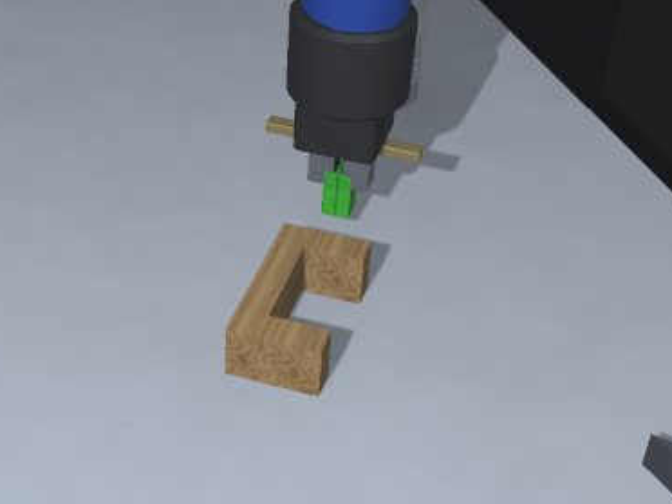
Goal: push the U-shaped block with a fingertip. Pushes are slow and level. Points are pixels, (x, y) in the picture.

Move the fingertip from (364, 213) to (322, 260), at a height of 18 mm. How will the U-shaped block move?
It slides along with almost no turn.
